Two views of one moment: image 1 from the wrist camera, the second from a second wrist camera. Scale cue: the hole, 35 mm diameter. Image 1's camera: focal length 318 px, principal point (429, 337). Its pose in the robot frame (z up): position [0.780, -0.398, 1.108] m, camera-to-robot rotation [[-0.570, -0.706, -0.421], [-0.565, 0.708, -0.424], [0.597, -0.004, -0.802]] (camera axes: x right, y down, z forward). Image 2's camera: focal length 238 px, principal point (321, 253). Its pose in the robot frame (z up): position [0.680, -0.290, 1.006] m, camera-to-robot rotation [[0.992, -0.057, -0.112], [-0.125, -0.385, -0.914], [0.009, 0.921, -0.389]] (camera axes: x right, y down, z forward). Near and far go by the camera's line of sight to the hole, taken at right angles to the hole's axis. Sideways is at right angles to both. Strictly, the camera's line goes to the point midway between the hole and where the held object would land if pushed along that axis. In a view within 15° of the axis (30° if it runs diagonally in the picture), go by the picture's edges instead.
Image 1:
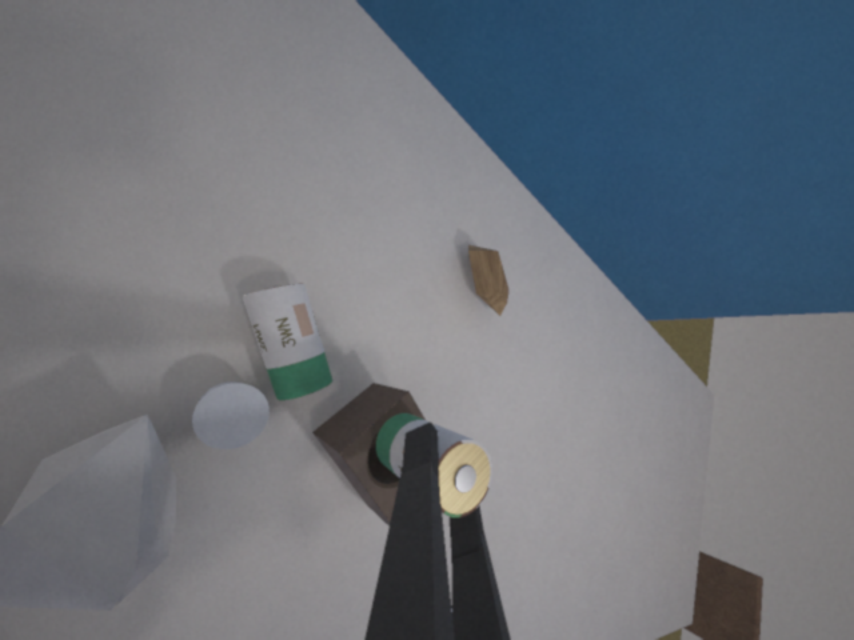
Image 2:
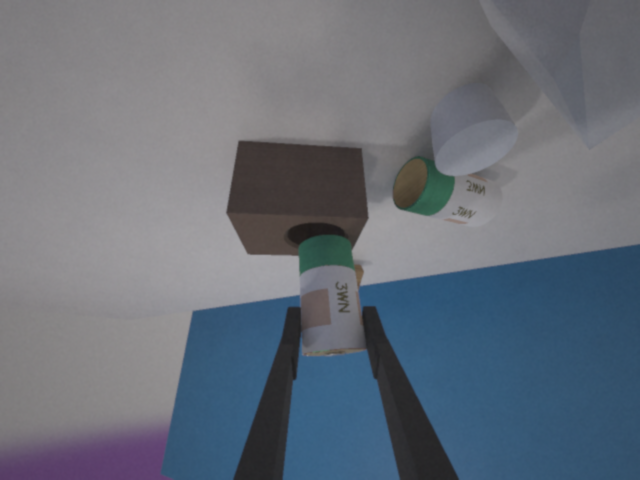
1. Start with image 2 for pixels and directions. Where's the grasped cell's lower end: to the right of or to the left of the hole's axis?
Right
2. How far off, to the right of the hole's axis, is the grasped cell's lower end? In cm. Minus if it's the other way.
0.5
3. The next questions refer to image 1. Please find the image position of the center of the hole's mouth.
(395, 454)
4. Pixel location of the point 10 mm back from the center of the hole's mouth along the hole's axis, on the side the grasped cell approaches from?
(404, 459)
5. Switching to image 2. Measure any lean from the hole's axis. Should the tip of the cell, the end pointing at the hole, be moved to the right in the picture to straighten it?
Yes
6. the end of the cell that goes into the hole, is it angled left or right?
left
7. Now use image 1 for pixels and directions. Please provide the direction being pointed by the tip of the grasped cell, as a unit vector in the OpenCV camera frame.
[-0.52, 0.01, 0.86]
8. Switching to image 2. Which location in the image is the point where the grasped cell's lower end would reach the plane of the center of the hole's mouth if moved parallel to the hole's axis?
(324, 243)
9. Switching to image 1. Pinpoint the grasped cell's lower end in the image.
(401, 441)
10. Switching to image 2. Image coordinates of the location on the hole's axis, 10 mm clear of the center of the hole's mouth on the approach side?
(316, 253)
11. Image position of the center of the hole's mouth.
(316, 238)
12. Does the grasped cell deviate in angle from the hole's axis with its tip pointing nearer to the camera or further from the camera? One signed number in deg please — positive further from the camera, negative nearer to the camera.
4
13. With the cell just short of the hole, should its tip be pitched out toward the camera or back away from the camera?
Out toward the camera
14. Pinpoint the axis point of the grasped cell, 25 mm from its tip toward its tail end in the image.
(328, 286)
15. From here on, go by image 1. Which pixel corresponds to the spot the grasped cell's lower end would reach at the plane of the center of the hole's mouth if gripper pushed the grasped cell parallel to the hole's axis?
(399, 439)
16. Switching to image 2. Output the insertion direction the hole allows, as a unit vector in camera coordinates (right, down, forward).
[-0.01, -0.92, 0.39]
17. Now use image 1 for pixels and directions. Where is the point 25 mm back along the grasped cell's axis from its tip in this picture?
(422, 453)
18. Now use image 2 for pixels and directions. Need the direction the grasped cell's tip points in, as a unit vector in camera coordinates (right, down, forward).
[-0.08, -0.89, 0.45]
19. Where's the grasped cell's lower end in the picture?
(324, 248)
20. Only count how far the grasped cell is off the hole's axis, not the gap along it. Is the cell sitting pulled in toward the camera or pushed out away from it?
Pushed out away from the camera, 7 mm.
